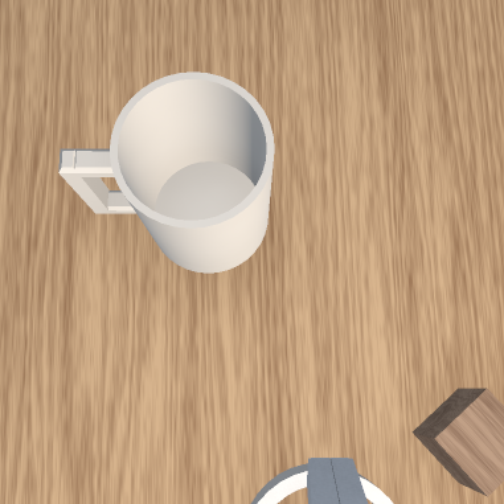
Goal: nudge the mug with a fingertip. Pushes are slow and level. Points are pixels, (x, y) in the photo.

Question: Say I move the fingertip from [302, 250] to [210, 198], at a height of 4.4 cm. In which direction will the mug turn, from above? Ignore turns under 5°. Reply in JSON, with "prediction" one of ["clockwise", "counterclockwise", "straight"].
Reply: {"prediction": "straight"}

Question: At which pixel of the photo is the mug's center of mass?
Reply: [191, 191]
